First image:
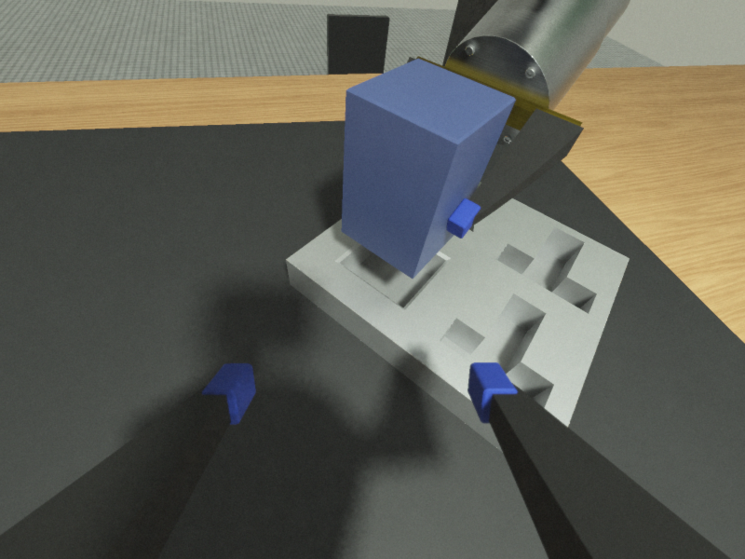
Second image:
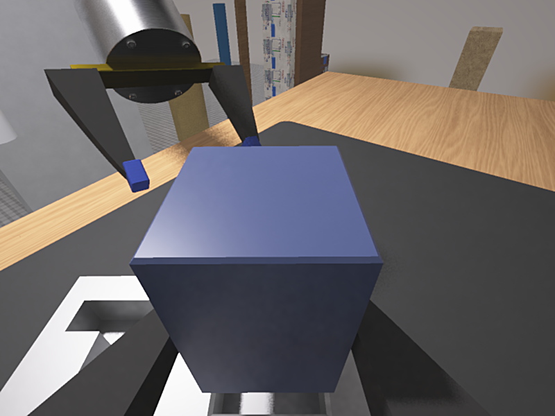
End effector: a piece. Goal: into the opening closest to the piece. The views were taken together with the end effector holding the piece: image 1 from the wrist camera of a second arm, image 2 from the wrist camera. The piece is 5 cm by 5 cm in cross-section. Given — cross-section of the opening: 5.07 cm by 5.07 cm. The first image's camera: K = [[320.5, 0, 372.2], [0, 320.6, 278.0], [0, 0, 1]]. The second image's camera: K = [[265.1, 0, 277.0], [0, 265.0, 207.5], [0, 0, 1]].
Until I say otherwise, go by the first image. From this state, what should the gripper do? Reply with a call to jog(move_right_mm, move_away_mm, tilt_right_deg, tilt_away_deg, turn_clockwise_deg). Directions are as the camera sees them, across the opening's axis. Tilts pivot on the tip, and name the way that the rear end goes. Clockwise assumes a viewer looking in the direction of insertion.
jog(0.1, -0.2, 0, 0, 0)
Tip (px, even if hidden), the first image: (401, 232)
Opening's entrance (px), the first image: (394, 259)
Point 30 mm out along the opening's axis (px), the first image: (402, 226)
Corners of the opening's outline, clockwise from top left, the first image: (339, 260), (387, 221), (446, 258), (403, 306)
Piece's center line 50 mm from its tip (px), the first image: (419, 156)
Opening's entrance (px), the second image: (270, 352)
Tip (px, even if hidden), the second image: (269, 328)
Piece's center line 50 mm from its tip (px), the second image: (265, 256)
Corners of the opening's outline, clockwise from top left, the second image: (228, 306), (314, 306), (327, 412), (211, 413)
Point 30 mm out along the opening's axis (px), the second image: (268, 323)
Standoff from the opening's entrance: 25.0 mm
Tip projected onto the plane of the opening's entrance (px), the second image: (270, 352)
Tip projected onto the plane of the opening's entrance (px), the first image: (394, 259)
